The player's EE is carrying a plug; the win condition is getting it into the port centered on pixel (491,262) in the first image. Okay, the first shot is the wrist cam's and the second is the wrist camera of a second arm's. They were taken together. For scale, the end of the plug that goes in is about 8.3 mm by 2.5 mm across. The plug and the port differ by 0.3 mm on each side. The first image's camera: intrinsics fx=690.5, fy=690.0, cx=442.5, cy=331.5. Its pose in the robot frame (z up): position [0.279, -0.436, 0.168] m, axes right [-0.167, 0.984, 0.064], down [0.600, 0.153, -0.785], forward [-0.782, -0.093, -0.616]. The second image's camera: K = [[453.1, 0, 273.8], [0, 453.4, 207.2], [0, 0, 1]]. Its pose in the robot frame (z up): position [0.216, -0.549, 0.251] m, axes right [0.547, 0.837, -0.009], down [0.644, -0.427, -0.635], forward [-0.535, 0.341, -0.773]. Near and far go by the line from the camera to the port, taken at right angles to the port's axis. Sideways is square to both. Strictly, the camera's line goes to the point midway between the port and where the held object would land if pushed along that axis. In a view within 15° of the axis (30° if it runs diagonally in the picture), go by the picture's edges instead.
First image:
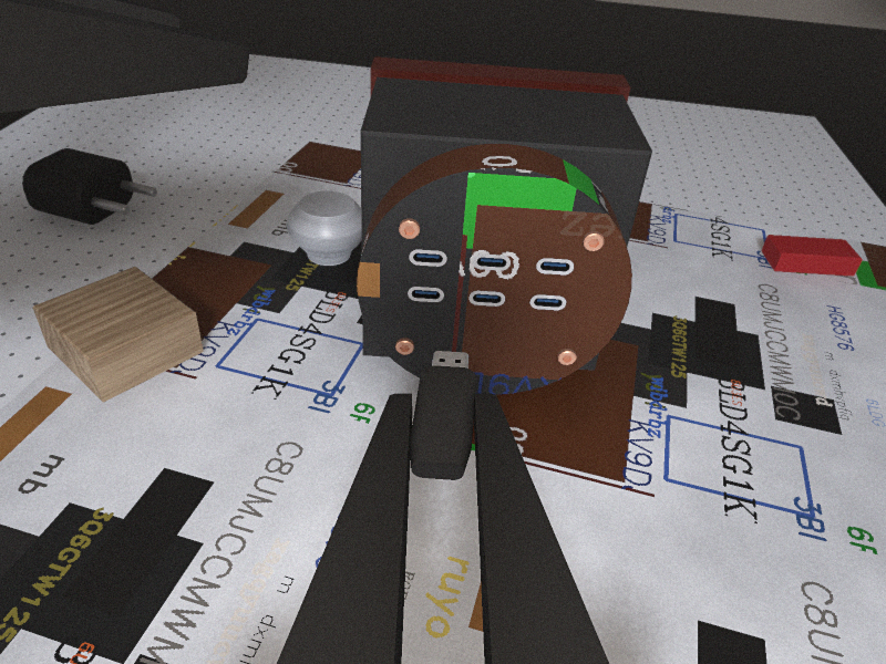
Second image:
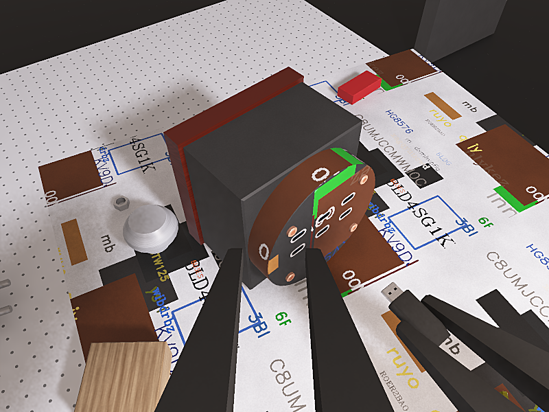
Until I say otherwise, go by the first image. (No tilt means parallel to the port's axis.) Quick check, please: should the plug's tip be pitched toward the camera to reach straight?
No

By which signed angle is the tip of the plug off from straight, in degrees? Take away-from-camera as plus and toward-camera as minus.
-4.3°

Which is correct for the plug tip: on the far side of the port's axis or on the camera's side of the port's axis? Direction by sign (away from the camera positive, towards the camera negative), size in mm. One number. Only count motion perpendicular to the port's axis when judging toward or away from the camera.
-7.6

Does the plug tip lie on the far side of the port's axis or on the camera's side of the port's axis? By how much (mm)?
Camera's side, 7.6 mm

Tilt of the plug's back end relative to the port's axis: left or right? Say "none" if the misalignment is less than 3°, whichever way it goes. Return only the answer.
Left

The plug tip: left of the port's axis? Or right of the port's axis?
Left
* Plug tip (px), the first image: x=451, y=354
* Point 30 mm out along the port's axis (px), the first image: x=495, y=322
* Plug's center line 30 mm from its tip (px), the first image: x=439, y=457
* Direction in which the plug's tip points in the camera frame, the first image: [0.09, -0.67, 0.73]
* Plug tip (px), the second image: x=386, y=286
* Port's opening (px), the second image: x=324, y=216
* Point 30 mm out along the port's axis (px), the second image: x=366, y=251
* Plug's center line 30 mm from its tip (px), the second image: x=436, y=337
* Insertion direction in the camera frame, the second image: [-0.66, -0.58, 0.48]
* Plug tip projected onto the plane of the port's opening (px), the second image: x=309, y=221
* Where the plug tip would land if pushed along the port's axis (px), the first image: x=453, y=241
